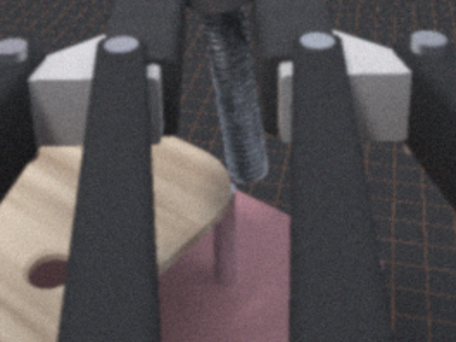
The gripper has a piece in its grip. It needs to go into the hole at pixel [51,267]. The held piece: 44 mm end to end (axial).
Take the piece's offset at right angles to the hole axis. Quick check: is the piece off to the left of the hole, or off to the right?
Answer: It's off to the right.
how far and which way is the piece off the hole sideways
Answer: 38 mm right
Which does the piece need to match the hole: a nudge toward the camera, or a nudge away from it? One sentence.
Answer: It needs a nudge toward the camera.
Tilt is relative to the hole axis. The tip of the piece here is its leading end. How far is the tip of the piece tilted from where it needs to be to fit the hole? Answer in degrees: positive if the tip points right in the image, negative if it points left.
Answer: +8°
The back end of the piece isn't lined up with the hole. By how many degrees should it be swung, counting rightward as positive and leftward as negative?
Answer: +8°
